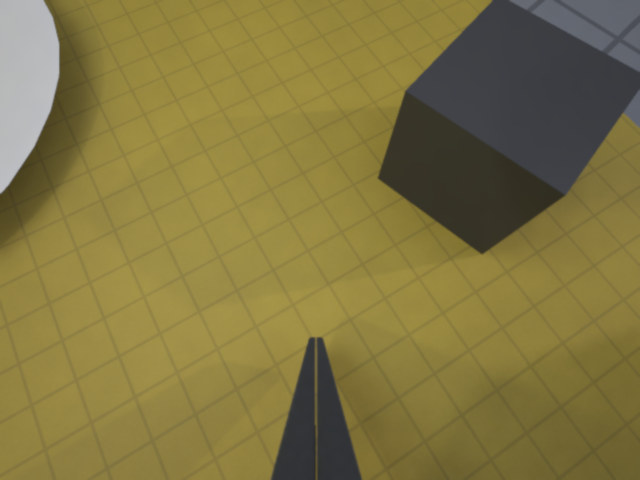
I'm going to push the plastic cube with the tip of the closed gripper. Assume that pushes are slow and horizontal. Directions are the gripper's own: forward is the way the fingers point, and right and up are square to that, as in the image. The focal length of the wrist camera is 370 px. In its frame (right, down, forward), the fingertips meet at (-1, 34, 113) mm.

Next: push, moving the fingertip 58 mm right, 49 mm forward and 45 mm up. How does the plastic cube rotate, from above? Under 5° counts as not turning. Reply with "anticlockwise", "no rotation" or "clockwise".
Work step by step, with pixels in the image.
The push goes from (315, 349) to (471, 160).
In the image, it goes mostly up.
The center of mass is at (489, 136). Projected to the push's height, it's at (472, 159).
The push's line passes through the center of mass.
Pushing up, through the center of mass, slides it with almost no turn.
Answer: no rotation
